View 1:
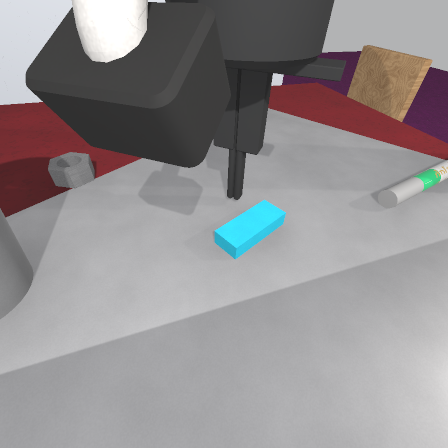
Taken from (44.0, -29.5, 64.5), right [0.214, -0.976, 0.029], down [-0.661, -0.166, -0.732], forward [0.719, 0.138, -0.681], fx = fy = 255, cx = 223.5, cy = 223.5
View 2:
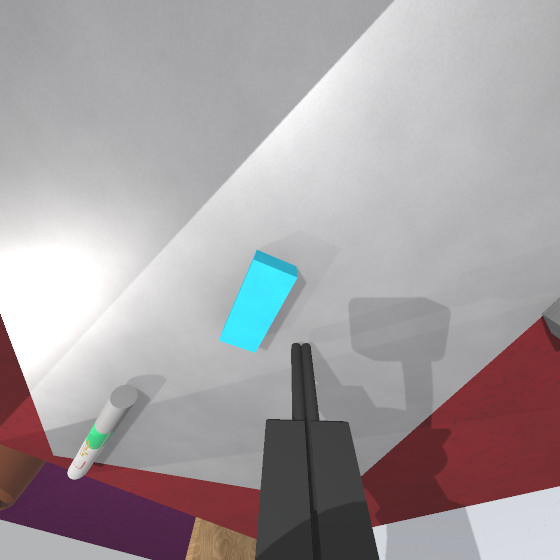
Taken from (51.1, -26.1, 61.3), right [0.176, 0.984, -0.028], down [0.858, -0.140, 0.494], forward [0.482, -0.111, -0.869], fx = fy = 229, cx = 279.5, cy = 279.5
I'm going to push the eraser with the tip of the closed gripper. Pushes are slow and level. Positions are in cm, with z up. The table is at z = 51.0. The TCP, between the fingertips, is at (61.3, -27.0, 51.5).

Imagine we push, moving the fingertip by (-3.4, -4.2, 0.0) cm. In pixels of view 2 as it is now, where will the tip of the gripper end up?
(214, 311)

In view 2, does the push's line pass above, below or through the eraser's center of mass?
Below it

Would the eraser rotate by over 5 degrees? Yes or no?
Yes

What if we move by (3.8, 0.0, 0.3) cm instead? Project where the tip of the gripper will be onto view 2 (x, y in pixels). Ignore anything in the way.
(308, 392)

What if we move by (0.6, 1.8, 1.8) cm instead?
(338, 379)
